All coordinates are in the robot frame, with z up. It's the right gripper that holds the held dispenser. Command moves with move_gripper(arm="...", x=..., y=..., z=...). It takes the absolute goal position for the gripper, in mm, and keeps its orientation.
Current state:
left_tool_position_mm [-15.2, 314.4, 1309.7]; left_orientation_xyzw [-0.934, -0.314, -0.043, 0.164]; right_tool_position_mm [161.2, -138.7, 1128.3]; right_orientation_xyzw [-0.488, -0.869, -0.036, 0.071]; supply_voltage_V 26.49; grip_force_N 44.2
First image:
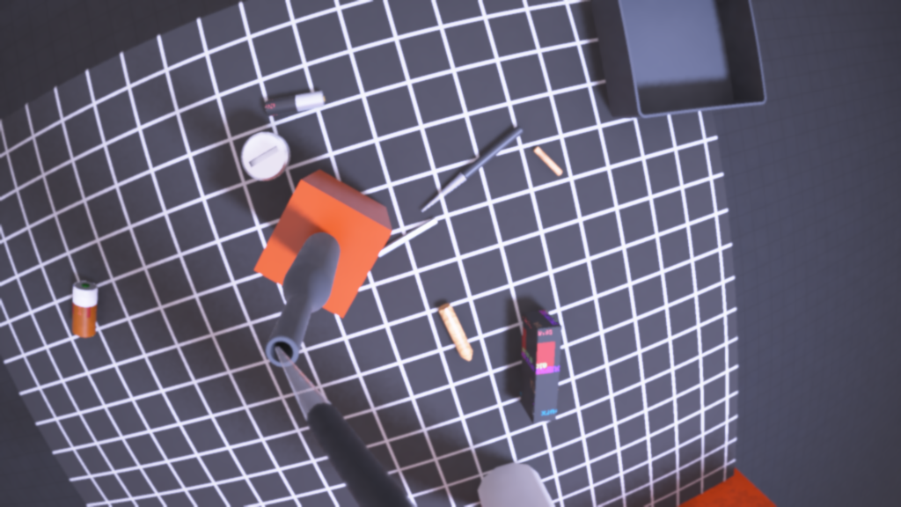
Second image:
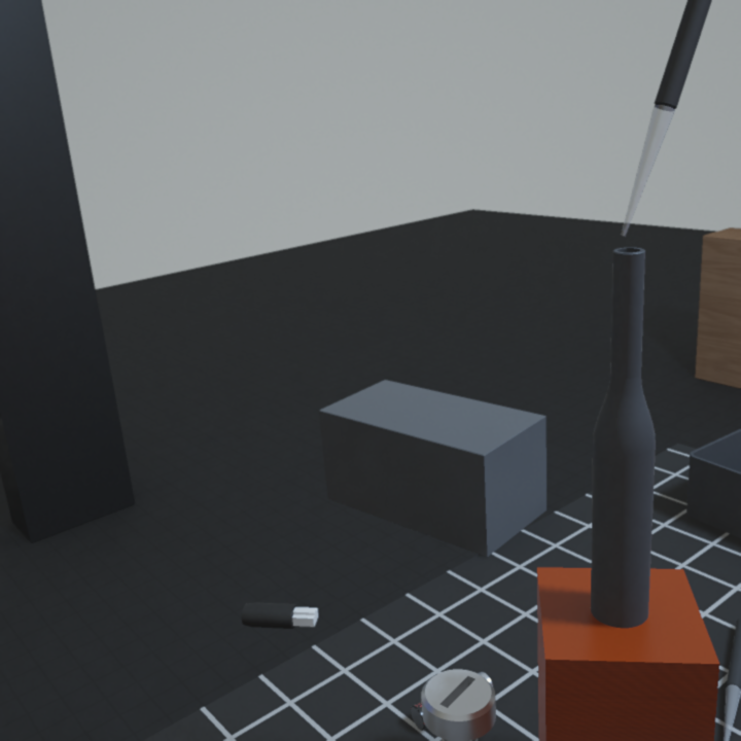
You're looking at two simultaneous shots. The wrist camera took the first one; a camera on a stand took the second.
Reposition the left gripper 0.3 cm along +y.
move_gripper(arm="left", x=-15.2, y=317.4, z=1309.7)
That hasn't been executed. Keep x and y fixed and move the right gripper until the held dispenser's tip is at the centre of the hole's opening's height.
move_gripper(arm="right", x=161.2, y=-138.7, z=1123.1)
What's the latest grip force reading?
44.2 N
